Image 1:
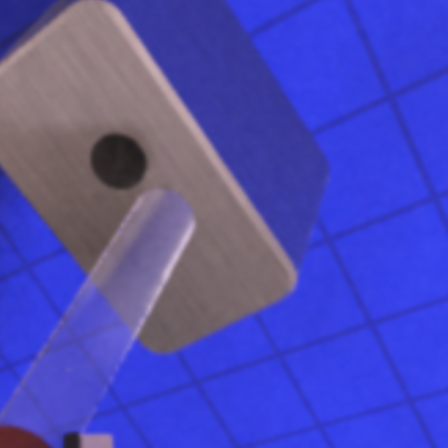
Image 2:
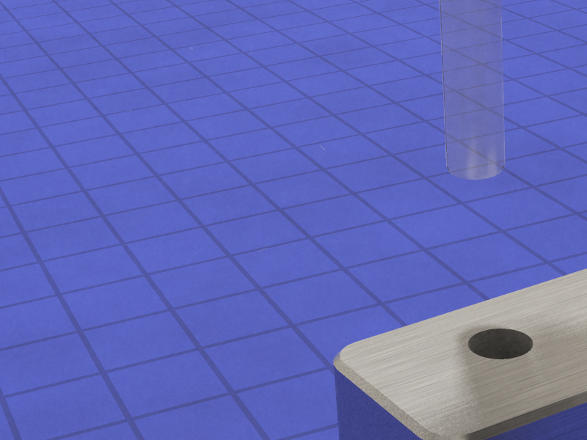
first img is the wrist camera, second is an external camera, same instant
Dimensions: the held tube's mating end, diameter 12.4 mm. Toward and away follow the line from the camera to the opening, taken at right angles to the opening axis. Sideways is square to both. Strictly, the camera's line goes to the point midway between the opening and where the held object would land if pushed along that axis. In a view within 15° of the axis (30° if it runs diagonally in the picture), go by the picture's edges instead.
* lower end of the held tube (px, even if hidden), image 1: [165, 215]
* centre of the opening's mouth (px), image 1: [118, 161]
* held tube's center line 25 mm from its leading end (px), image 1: [126, 281]
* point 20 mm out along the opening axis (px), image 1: [91, 203]
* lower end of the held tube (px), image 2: [475, 169]
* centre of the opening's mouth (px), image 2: [500, 343]
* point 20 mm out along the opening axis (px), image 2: [498, 255]
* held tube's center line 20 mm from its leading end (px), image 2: [472, 79]
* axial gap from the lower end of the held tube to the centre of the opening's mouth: 31 mm
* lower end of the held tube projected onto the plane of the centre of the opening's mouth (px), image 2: [479, 302]
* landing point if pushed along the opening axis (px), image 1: [201, 146]

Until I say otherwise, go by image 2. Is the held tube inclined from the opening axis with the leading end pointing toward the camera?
no

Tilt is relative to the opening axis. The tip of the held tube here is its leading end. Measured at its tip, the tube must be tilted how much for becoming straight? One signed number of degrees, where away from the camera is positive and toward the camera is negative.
-2°

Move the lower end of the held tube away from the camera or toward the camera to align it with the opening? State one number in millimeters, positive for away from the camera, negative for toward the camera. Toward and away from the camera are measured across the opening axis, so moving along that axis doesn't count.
-19

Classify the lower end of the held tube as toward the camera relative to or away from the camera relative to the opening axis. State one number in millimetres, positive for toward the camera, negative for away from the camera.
-19

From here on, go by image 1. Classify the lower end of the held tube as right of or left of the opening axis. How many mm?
14 mm right
